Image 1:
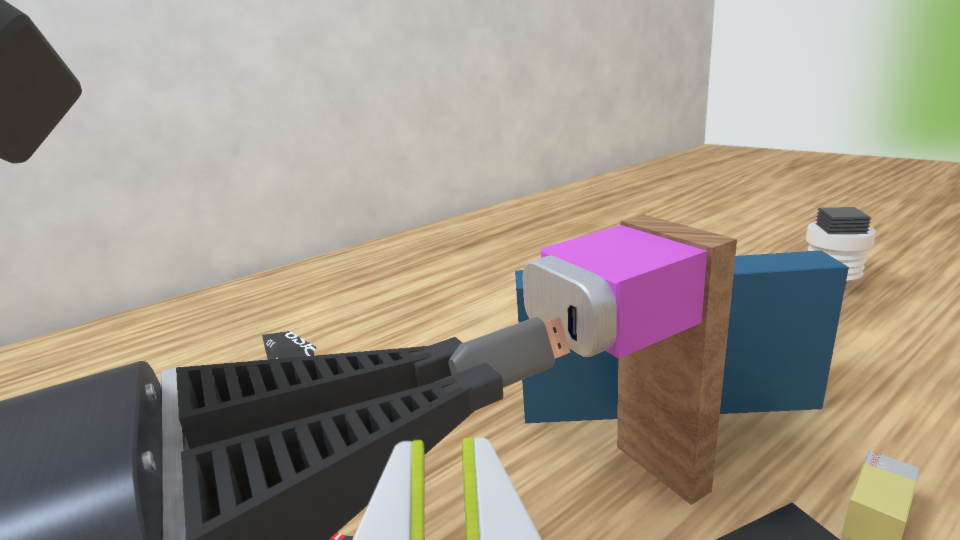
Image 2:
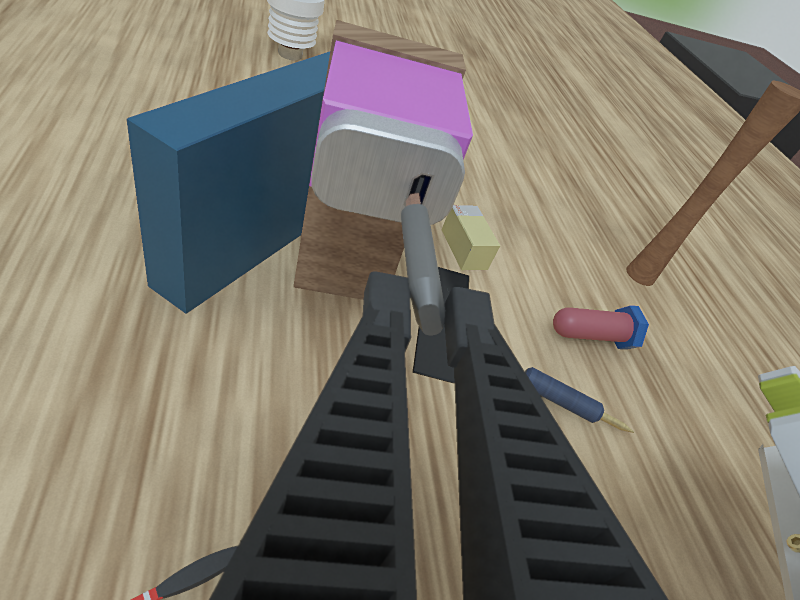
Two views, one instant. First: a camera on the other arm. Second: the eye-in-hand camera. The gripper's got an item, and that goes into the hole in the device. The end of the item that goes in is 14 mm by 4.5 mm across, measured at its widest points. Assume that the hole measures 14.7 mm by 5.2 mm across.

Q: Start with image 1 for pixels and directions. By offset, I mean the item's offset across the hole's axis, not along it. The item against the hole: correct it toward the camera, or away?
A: toward the camera
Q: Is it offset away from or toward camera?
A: Away
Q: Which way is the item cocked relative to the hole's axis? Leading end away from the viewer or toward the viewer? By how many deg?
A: Away, 4°
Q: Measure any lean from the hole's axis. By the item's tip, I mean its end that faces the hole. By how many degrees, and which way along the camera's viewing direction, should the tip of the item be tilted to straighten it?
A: 4° toward the camera
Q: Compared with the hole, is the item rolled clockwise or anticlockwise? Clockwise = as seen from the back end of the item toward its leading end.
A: Anticlockwise
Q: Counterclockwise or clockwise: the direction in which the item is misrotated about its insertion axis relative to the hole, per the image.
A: counterclockwise
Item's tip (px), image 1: (562, 334)
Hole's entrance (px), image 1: (572, 322)
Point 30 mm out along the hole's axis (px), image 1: (506, 347)
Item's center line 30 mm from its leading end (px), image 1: (498, 359)
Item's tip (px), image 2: (414, 211)
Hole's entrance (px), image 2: (417, 193)
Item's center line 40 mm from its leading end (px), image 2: (427, 299)
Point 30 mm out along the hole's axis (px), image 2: (419, 254)
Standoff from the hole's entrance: 0.5 cm
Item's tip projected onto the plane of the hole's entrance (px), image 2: (414, 202)
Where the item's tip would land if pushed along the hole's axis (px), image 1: (572, 330)
